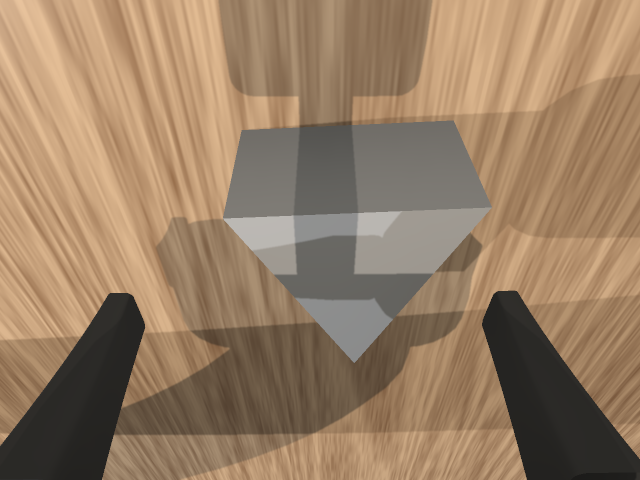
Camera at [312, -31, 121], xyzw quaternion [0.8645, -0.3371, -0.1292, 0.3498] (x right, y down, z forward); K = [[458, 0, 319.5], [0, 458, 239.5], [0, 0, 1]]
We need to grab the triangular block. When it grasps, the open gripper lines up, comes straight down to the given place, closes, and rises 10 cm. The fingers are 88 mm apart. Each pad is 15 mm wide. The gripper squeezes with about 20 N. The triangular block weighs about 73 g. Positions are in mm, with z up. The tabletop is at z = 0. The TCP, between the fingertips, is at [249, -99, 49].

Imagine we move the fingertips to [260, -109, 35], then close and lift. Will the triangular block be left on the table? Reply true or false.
false
